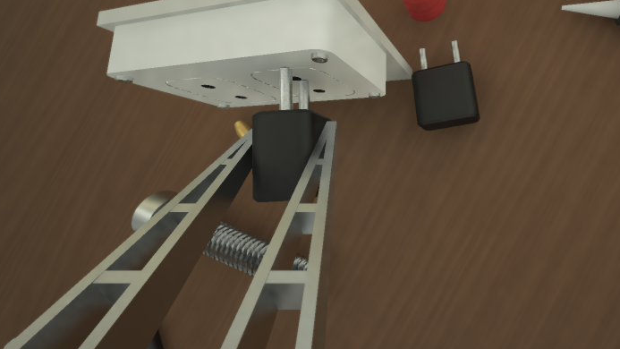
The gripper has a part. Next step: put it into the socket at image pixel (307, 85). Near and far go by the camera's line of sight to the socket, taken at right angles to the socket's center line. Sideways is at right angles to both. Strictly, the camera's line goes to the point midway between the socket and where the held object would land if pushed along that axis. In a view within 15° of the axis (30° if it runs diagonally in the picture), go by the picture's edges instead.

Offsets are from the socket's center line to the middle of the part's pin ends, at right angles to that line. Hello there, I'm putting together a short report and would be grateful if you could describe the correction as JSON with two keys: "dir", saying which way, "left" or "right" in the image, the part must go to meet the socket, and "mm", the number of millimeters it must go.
{"dir": "right", "mm": 5}

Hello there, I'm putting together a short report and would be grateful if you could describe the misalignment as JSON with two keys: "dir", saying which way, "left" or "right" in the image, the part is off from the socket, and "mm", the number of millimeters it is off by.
{"dir": "left", "mm": 5}

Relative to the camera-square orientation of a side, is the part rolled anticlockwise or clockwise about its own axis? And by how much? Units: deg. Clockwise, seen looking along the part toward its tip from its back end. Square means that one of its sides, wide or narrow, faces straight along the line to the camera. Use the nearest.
anticlockwise, 20°

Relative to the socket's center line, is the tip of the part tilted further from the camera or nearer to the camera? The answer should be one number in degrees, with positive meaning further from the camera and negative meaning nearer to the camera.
-3

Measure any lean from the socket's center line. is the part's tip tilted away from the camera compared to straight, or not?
no

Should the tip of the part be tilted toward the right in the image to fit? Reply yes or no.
yes

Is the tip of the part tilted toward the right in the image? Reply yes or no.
no

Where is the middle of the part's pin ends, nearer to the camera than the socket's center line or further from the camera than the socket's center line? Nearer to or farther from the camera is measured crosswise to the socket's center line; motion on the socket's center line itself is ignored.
nearer

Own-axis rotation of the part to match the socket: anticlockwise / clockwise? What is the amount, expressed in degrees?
anticlockwise, 15°

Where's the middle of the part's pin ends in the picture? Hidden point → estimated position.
(295, 74)

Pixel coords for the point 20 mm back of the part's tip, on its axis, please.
(296, 125)

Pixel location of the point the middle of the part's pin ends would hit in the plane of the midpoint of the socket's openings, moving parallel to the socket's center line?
(295, 72)

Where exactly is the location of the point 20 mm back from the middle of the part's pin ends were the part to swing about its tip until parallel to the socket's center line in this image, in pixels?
(292, 124)
